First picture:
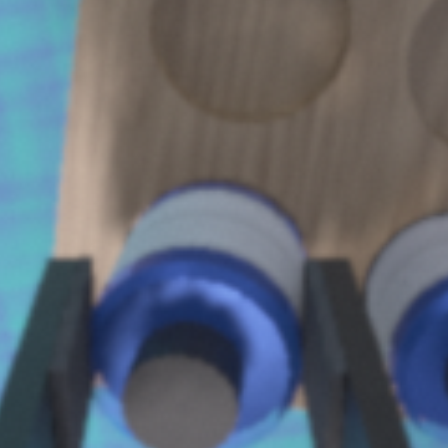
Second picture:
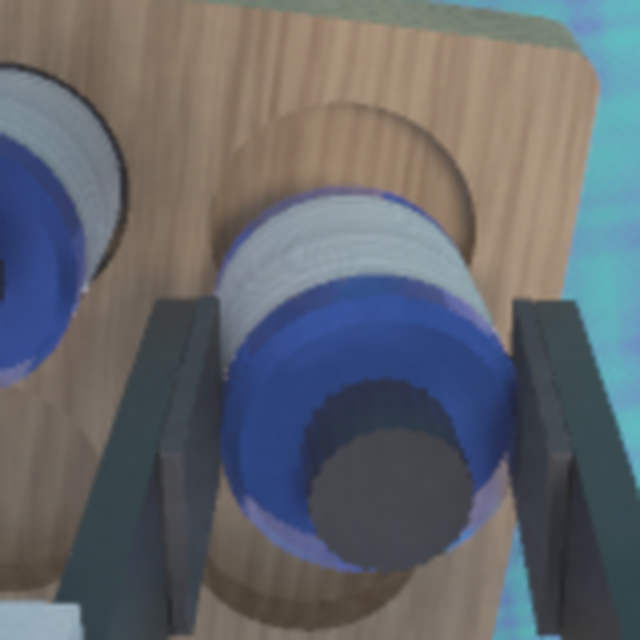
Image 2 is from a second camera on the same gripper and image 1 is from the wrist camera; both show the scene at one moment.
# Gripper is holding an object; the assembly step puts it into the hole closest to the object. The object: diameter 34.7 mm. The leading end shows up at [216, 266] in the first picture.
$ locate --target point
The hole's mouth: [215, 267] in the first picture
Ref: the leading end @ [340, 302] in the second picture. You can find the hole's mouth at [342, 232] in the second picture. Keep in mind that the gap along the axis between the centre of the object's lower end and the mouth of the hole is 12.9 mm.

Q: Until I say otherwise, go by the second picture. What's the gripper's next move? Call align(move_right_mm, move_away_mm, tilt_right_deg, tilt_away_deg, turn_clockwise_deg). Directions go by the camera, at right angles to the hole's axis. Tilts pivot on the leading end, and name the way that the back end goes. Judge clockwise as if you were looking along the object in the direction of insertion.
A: align(-0.2, -5.6, -7, 0, 0)
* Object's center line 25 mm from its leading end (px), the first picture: [201, 322]
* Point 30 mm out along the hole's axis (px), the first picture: [217, 332]
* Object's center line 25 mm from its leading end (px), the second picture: [360, 380]
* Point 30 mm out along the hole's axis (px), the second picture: [338, 312]
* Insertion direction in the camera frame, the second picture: [-0.02, -0.38, 0.93]
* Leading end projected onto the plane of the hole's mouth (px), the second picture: [341, 268]
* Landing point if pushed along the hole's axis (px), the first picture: [215, 242]

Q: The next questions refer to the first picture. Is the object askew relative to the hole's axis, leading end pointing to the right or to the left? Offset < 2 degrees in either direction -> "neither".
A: Right

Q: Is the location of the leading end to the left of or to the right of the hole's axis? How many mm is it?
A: 0.3 mm right
